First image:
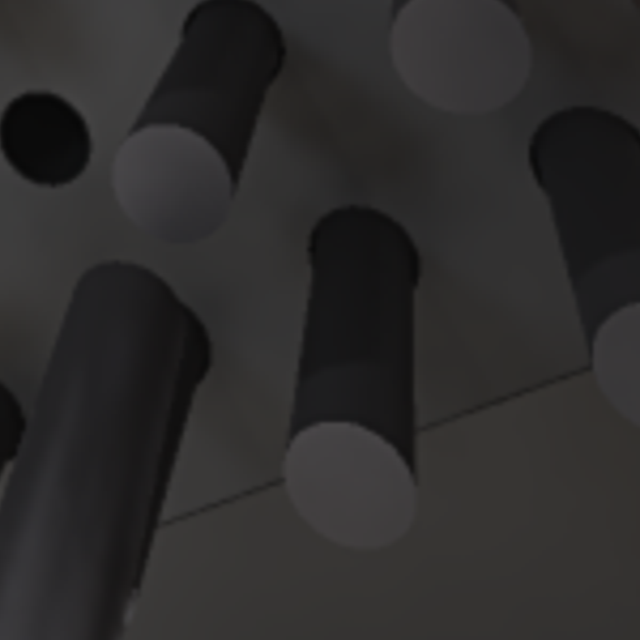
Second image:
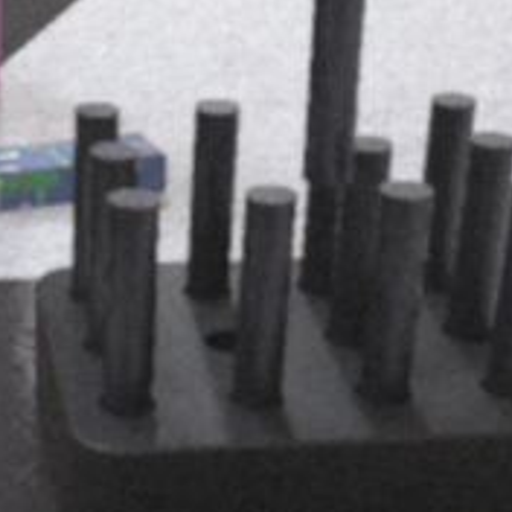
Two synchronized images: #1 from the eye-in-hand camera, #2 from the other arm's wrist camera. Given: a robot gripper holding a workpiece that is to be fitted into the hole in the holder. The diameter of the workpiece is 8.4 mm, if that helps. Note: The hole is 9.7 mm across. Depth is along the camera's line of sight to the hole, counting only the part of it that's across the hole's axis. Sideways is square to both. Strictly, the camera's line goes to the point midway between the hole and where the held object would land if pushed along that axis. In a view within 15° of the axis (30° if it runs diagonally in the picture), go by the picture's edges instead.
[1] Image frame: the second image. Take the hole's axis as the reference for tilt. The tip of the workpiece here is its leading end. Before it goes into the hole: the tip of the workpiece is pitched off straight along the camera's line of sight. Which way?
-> Away from the lens

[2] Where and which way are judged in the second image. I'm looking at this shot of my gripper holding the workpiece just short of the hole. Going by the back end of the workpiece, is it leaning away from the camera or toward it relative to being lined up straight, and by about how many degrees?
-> Toward the camera, 8°

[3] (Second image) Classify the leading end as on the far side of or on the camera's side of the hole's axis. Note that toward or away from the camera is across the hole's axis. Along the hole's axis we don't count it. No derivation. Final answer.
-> camera's side
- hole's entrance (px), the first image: [44, 138]
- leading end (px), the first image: [127, 314]
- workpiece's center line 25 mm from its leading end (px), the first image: [56, 575]
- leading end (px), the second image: [326, 176]
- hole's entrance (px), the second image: [230, 341]
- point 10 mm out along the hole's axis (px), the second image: [233, 290]
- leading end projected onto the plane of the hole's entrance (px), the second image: [310, 357]
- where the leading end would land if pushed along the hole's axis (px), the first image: [193, 156]
